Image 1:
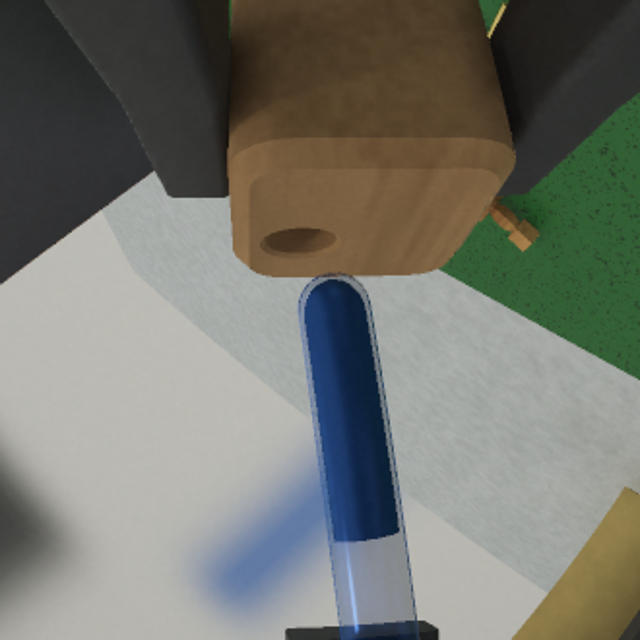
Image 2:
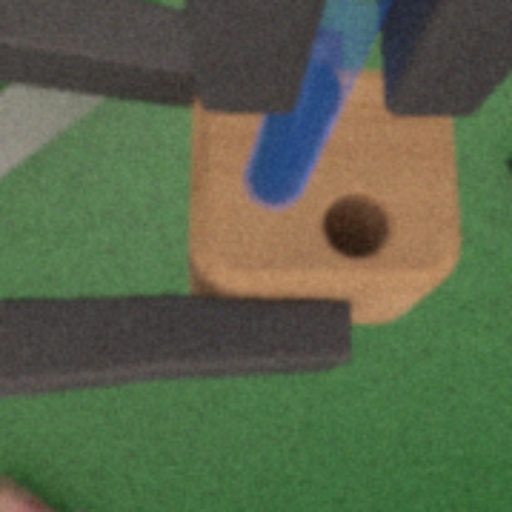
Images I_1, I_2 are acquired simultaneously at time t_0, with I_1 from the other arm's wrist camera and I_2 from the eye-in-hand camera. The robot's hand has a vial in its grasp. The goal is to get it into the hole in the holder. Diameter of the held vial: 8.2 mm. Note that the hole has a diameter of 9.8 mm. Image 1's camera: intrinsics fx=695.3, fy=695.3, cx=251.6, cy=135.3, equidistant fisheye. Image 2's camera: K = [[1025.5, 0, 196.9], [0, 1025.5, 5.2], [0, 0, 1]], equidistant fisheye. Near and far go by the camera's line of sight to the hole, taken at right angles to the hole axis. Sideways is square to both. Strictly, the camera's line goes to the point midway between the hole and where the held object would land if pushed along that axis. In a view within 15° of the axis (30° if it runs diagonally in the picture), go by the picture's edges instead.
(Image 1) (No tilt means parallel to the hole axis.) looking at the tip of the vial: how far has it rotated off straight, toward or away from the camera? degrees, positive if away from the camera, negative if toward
-5°
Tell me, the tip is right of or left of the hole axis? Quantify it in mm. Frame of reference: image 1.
3.4 mm right
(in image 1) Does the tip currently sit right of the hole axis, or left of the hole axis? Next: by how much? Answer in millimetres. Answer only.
3.4 mm right
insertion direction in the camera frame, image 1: [0.00, -0.86, 0.52]
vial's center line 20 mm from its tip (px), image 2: [295, 126]
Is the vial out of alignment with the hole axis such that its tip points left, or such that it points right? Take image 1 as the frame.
left
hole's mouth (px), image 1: [300, 244]
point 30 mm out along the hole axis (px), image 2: [398, 159]
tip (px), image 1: [329, 274]
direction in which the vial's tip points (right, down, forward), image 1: [-0.11, -0.89, 0.45]
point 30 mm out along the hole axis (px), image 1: [306, 467]
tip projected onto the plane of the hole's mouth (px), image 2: [264, 208]
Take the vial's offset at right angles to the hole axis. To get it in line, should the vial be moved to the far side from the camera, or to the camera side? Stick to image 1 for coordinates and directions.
To the far side from the camera, 13.1 mm.
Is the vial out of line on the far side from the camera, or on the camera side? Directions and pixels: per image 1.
On the camera side, 13.1 mm.
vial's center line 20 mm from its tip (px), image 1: [355, 449]
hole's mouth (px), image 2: [357, 224]
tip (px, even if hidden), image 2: [269, 191]
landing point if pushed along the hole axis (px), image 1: [325, 201]
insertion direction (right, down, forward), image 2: [-0.02, 0.45, 0.89]
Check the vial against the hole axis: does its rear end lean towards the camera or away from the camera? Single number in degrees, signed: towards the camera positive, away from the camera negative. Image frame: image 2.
-8
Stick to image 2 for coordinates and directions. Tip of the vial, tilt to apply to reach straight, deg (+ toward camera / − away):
-8°
